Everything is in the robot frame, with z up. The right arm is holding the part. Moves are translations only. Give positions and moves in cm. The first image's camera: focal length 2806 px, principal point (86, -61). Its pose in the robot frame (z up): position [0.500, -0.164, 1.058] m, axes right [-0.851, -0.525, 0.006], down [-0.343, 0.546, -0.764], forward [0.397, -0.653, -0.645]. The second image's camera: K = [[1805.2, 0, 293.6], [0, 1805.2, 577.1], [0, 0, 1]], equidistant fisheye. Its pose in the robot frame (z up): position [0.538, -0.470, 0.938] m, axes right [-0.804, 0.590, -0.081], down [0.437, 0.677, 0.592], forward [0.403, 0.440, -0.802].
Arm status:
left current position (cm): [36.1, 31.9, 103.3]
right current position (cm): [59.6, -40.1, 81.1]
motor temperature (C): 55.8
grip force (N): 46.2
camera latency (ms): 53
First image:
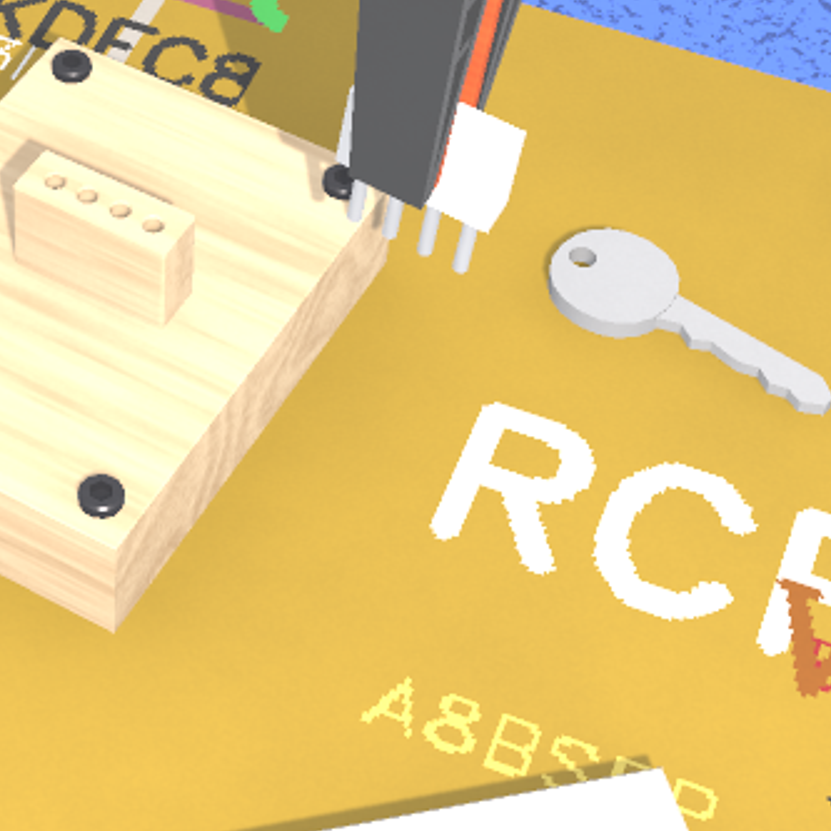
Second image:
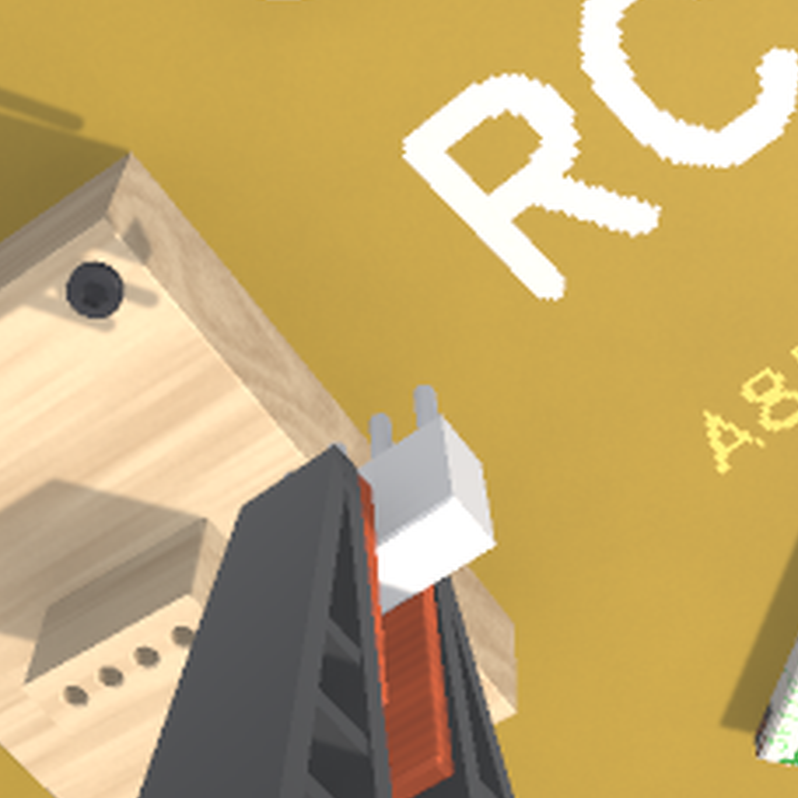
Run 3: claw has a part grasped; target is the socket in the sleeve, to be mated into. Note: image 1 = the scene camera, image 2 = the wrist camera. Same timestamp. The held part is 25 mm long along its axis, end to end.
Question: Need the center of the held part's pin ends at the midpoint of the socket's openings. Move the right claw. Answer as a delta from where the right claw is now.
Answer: [3.9, 1.2, -0.3]
